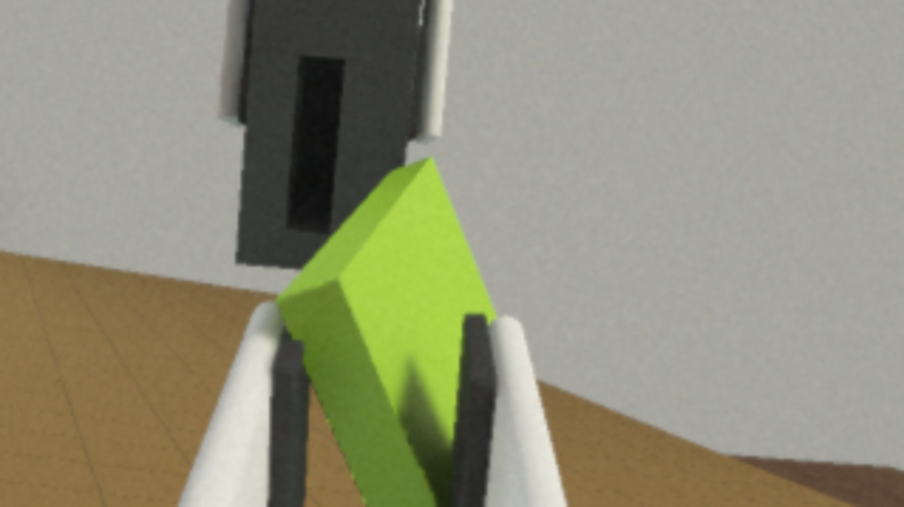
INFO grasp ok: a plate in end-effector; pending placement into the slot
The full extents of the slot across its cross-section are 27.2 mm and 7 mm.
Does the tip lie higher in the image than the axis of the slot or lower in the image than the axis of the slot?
lower

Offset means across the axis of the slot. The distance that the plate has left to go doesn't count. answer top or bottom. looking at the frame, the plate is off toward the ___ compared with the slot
bottom

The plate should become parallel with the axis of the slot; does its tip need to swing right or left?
left

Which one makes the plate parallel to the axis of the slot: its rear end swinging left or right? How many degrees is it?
9.6° right

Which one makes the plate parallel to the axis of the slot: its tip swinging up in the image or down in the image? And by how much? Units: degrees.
2.3° up

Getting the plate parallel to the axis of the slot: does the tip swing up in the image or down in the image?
up

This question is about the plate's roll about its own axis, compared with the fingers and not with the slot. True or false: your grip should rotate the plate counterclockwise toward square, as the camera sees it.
False

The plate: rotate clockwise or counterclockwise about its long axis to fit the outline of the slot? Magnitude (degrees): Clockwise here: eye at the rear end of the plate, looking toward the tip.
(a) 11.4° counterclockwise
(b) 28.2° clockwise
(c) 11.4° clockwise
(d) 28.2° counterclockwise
b
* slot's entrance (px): (314, 145)
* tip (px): (445, 246)
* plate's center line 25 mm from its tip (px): (426, 288)
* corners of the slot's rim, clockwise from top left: (298, 54), (345, 59), (329, 234), (284, 230)
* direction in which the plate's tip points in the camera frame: [0.15, -0.20, 0.97]

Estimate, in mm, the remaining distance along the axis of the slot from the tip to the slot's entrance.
Unclear from nearly end-on: roughly 0 to 19 mm. A look from the side would help.
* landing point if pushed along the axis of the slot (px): (442, 234)
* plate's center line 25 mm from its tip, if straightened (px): (458, 295)
